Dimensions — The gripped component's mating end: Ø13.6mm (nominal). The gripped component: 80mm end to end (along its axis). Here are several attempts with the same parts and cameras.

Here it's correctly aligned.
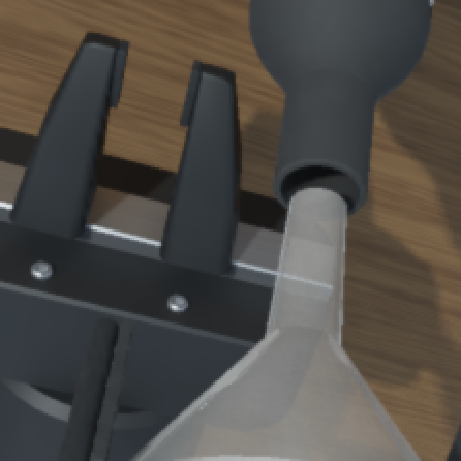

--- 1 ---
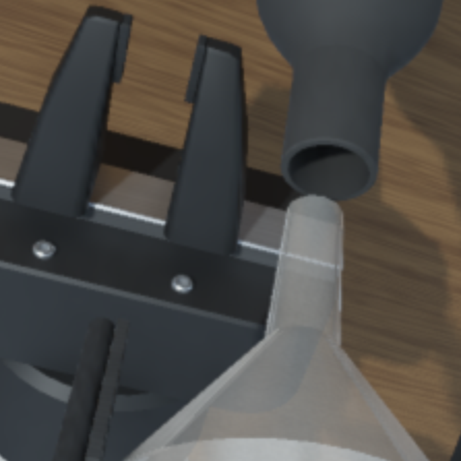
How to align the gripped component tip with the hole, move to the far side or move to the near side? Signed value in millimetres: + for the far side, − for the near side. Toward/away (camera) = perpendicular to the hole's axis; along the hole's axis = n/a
-9.5

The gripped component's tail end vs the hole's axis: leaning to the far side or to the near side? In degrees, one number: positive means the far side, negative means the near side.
-5

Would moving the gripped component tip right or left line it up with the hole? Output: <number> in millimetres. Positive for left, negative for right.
-1.7
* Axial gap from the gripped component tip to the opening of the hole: 3.2 mm

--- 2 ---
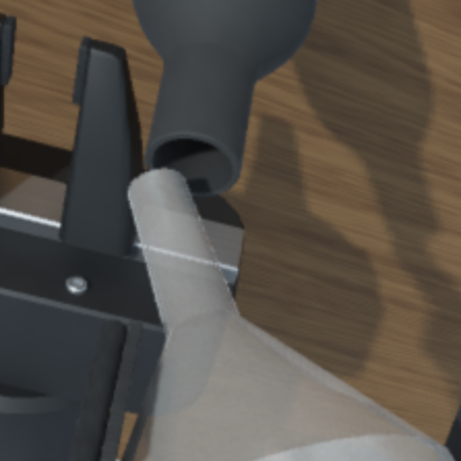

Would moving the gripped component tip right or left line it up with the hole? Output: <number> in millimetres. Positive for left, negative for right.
-5.9
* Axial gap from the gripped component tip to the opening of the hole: 6.5 mm

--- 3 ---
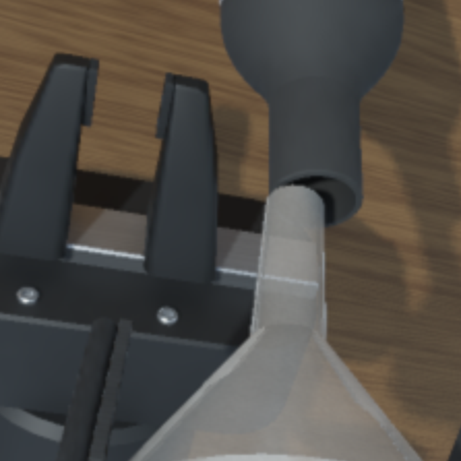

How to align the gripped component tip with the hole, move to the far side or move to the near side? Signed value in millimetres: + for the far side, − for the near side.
+1.1

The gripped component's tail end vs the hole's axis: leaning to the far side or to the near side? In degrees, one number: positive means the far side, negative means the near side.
-2

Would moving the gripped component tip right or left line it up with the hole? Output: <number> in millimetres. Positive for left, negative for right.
-4.1
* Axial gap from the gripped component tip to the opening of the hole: 1.4 mm
